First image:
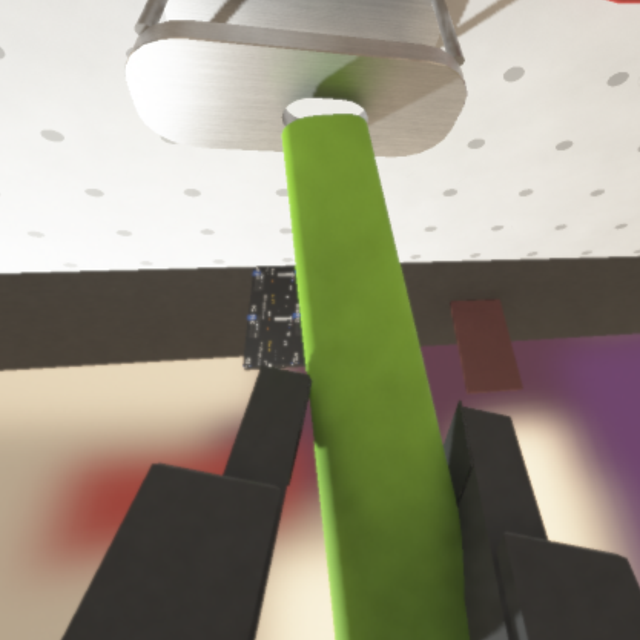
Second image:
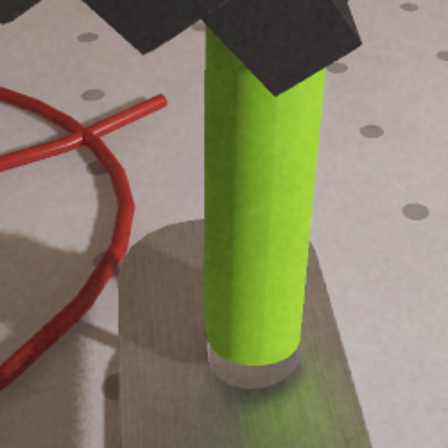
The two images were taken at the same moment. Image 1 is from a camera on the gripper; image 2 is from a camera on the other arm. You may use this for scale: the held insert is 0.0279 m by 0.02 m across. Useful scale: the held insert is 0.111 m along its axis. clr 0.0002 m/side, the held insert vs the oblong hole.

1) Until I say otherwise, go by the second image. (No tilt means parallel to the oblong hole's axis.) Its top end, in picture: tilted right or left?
right
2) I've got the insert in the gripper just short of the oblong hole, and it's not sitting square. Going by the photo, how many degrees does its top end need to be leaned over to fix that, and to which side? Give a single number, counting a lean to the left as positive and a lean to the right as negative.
6°
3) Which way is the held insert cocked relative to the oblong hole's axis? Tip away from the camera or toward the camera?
toward
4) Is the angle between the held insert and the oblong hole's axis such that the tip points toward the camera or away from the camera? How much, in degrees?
toward, 9°
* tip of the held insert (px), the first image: [325, 131]
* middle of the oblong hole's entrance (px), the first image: [325, 119]
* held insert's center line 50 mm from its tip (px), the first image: [353, 293]
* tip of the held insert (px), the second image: [251, 324]
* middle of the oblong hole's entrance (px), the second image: [252, 339]
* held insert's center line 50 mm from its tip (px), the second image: [261, 109]
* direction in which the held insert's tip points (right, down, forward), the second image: [-0.12, 0.82, 0.56]
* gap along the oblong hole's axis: 4.9 mm
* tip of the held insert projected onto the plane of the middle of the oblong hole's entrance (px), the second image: [252, 339]
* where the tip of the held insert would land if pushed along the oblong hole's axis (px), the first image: [325, 119]
